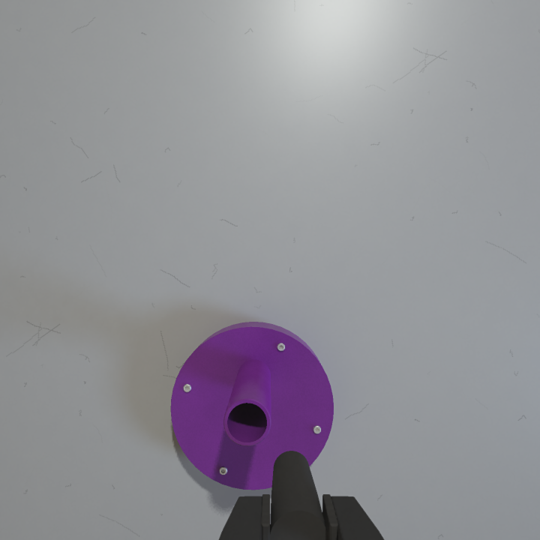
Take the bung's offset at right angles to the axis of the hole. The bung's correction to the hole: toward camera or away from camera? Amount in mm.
Toward camera, 13 mm.
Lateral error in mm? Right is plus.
17 mm
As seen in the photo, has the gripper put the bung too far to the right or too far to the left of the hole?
It has put it too far to the right.
